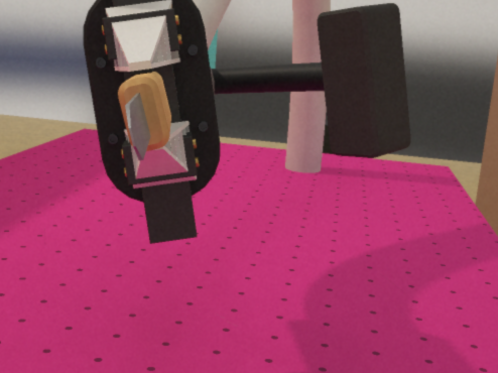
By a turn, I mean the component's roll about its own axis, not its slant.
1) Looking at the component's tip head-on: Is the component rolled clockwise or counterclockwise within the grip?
counterclockwise
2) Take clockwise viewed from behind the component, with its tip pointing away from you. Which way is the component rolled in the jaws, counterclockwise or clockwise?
clockwise
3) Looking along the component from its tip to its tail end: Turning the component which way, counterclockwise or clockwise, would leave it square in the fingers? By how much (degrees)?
clockwise, 5°
